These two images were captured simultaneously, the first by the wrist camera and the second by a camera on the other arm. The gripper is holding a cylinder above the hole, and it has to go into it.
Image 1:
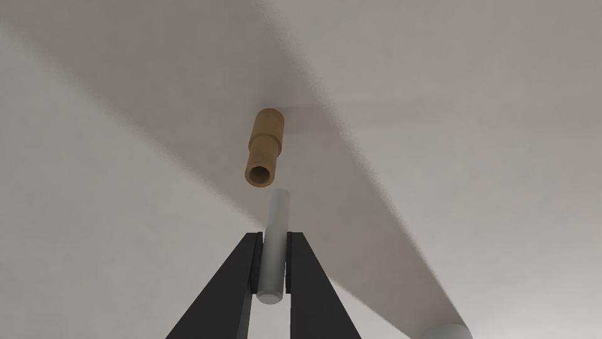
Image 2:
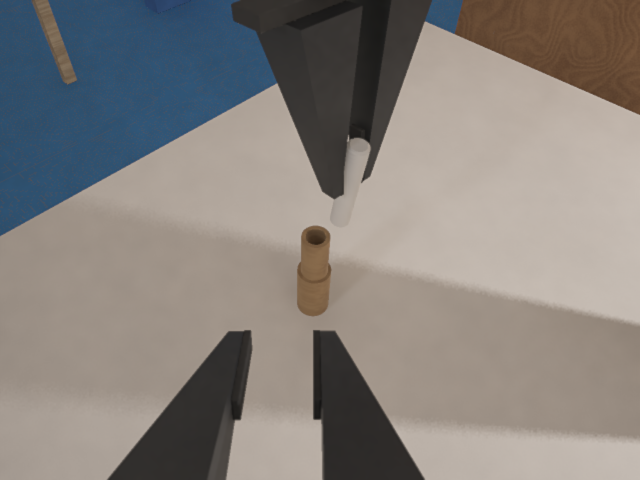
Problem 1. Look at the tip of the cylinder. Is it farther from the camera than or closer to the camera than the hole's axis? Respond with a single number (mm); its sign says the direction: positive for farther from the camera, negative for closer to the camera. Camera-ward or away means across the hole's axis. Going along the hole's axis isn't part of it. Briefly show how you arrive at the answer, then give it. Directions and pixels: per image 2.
Image 2: tip at (339, 220), hole at (315, 236)
Image 1: tip at (281, 194), hole at (259, 175)
Let g be the gap along the axis, d the offset away from image 2's camera, and s the offset to the right in image 2
s ≈ 11.8 mm
In image 2 it looks 9.0 mm out along the axis: 0.65 g + 0.76 d - 0.03 s = 9.0
In image 1 it looks 7.4 mm out along the axis: 0.57 g - 0.67 d + 0.47 s = 7.4
Solving: g = 8.8 mm, d = 4.8 mm
Final answer: 4.8

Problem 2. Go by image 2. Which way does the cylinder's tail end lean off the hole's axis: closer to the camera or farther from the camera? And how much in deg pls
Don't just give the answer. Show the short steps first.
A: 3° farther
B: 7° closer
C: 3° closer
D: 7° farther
Tip at (339, 220)
50 mm back along its center line: (356, 156)
If it were straight, that would be at (346, 145)
The difference has a component of 8.9 px closer to the camera
At about 1.45 px/mm, that's 8.9 / 1.45 = 6.1 mm
Its tail end leans asin(6.1 / 50) = 7° that way, so its tip points farther from the camera
Final answer: B
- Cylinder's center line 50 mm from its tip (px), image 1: (270, 283)
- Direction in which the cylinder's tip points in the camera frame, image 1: [0.04, -0.67, 0.74]
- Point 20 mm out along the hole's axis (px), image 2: (317, 210)
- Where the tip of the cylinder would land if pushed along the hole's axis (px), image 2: (338, 231)
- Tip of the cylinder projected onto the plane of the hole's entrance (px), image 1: (282, 184)

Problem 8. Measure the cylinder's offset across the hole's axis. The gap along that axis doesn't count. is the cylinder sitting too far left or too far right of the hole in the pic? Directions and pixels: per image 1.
too far right
